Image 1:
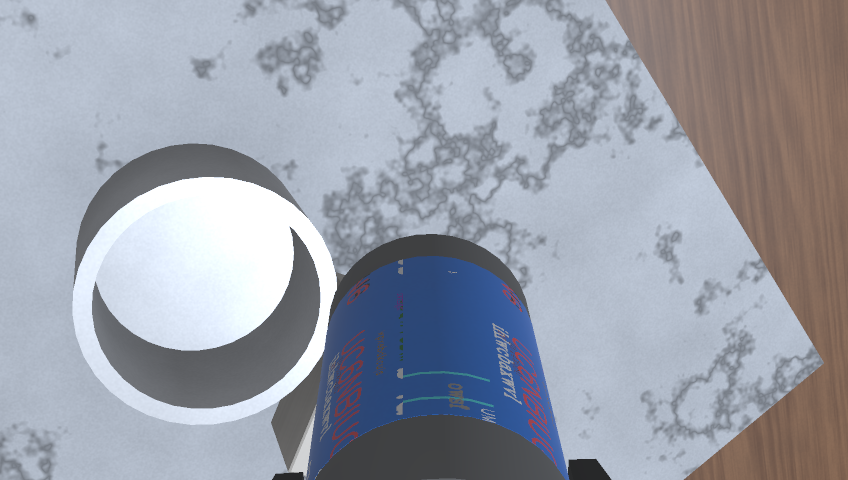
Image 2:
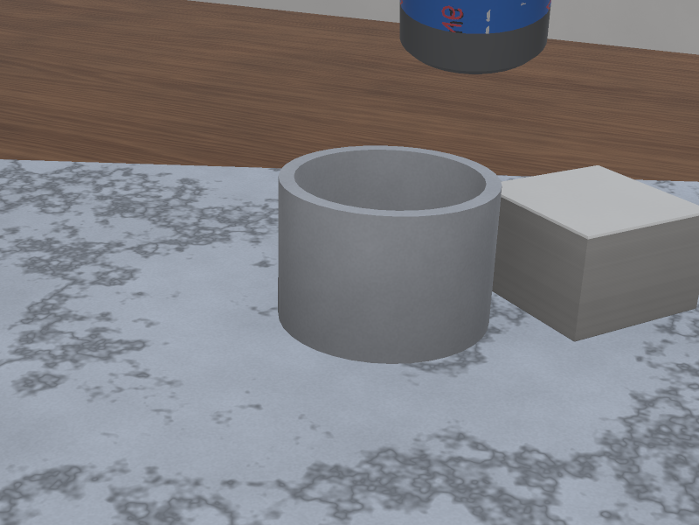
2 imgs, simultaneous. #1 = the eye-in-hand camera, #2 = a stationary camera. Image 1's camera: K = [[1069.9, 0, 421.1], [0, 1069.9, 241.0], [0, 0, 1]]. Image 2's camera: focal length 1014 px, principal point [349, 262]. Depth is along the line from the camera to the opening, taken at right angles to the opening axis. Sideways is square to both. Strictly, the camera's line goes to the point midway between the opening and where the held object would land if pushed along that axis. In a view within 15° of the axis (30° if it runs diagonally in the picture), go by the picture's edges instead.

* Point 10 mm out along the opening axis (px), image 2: [391, 142]
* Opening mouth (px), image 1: [209, 304]
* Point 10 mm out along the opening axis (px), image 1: [213, 318]
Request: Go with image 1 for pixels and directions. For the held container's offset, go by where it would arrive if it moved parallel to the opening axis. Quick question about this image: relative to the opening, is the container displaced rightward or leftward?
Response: It's displaced rightward.
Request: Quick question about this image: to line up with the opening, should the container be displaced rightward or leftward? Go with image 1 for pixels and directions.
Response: It should be displaced leftward.
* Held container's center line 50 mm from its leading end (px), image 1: [435, 451]
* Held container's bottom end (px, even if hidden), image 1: [428, 322]
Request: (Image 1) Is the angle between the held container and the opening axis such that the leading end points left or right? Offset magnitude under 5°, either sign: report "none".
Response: Right
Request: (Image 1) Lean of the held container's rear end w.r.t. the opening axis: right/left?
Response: Left
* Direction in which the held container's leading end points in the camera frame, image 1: [-0.02, -0.39, 0.92]
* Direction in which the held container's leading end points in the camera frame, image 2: [0.03, 0.77, 0.63]
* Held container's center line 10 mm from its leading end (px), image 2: [474, 10]
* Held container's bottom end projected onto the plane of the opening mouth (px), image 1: [393, 279]
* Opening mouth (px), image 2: [389, 177]
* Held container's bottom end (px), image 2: [472, 41]
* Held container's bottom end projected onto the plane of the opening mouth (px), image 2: [464, 142]
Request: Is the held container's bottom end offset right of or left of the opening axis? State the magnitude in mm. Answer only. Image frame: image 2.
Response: Right, 21.3 mm
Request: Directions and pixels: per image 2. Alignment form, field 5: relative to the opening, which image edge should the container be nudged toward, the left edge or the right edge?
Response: Left edge
